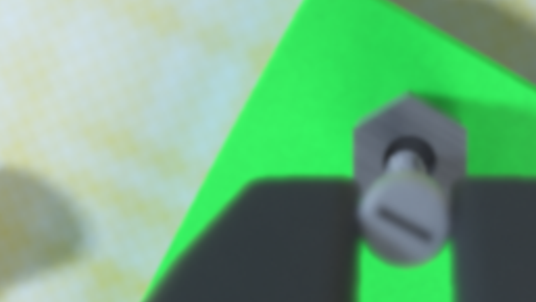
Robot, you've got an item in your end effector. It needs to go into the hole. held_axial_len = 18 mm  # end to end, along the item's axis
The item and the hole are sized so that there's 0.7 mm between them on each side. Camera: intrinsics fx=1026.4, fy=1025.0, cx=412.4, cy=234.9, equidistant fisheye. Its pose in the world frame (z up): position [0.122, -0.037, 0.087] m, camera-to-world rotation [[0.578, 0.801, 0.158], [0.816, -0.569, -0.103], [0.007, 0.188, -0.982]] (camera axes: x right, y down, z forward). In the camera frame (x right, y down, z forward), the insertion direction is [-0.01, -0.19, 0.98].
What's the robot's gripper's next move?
Swing the item's back end 3° toward the top of the picture, pivoting on its tip. Then guide it straight in.

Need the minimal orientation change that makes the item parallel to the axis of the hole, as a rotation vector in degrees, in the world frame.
[-2, -3, 0]

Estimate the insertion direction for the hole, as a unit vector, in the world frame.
[0.00, 0.00, -1.00]

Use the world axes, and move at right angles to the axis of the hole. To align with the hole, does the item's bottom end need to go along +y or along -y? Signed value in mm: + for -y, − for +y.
-0.5
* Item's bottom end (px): (405, 169)
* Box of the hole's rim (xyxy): [382, 135, 436, 188]
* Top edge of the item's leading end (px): (405, 150)
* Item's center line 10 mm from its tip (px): (405, 195)
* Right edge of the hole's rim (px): (437, 162)
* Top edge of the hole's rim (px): (409, 135)
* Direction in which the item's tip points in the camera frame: [-0.01, -0.25, 0.97]
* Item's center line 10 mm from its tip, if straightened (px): (405, 187)
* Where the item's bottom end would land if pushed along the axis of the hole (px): (405, 166)
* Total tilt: 3°
